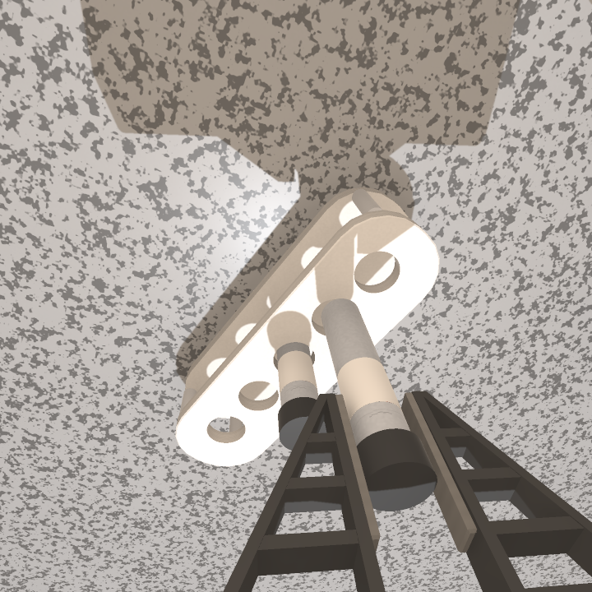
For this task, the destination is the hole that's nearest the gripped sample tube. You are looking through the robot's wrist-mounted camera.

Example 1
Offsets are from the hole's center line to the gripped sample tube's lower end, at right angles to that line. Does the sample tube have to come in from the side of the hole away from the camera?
No
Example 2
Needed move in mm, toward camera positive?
-5.3 mm
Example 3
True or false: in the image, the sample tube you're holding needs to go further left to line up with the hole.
True
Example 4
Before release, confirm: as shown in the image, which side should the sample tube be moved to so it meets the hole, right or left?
Left
